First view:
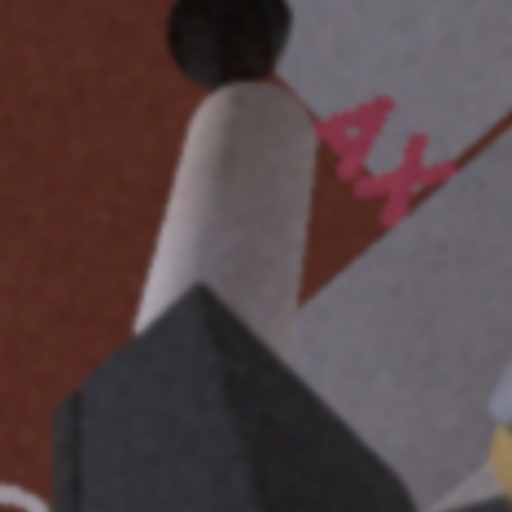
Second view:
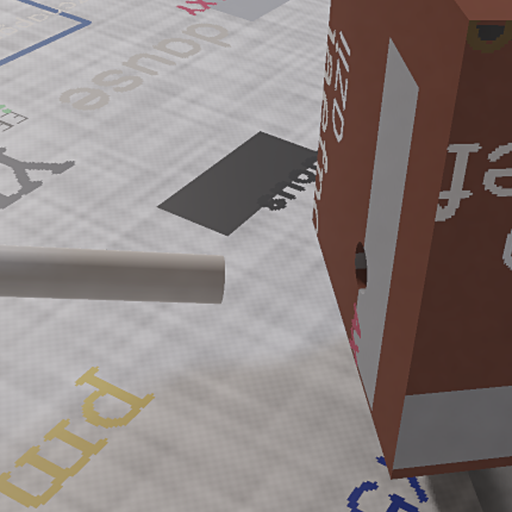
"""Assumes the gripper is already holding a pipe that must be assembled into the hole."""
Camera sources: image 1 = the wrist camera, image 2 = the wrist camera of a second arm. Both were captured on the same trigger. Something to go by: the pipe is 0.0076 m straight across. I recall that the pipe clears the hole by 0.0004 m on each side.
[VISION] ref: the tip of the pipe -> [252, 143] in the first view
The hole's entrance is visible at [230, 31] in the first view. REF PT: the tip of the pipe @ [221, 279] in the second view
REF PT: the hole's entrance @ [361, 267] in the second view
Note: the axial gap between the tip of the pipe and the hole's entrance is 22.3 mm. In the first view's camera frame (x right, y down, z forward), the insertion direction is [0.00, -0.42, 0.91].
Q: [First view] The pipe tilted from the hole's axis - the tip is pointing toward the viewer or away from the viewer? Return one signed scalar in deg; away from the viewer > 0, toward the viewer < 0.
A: 4.3
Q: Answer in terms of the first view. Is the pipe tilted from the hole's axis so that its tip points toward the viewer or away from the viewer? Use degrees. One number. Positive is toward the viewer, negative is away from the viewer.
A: -4.3
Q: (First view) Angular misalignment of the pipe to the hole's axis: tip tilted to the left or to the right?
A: right
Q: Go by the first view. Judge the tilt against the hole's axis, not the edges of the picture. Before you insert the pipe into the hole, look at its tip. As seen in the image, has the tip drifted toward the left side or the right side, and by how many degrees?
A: The right side, 4.8 degrees
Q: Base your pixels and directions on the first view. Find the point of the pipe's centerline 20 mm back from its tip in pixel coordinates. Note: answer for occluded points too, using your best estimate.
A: [234, 235]
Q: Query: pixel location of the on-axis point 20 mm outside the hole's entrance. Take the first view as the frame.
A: [243, 123]
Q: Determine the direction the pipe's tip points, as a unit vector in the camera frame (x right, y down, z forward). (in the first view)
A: [0.10, -0.36, 0.93]
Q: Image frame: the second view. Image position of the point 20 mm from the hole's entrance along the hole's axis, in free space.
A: [236, 275]
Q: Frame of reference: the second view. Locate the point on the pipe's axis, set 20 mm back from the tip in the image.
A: [88, 274]
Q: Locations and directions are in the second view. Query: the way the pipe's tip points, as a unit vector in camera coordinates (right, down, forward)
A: [0.96, 0.06, 0.28]
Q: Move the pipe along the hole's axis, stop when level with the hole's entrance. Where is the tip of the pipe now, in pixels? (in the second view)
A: [360, 271]
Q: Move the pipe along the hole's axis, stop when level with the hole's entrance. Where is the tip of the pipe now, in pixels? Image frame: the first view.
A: [237, 39]
